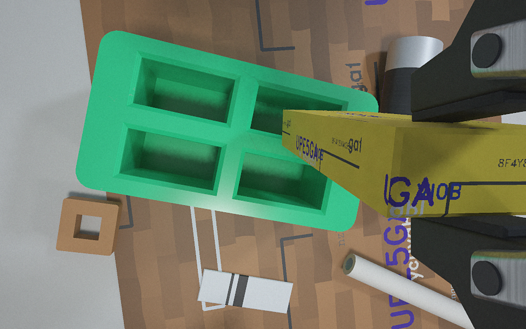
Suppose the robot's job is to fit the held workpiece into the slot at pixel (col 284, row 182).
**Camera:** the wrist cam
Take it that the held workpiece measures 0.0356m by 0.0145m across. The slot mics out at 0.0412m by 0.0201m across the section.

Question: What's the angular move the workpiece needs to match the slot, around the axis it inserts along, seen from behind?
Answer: 11 degrees clockwise
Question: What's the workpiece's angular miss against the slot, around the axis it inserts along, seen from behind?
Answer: 11 degrees counterclockwise
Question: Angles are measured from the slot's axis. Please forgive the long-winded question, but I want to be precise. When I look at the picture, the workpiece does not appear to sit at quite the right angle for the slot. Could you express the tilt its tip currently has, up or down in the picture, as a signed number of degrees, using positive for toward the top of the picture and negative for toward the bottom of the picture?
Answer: +8°
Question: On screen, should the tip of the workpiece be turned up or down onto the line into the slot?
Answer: down
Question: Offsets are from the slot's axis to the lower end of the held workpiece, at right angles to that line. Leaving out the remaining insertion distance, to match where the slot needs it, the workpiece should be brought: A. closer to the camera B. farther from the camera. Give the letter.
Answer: A
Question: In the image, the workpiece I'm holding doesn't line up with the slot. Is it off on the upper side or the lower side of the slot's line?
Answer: upper
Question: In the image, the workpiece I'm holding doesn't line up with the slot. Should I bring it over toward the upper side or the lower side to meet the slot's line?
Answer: lower
